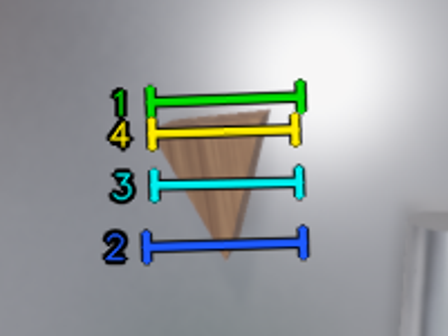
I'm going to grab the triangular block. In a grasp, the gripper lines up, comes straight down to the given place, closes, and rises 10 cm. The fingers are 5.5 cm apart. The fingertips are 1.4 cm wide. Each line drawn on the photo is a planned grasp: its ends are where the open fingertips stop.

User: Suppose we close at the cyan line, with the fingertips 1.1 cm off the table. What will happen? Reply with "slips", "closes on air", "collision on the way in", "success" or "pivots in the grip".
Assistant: success
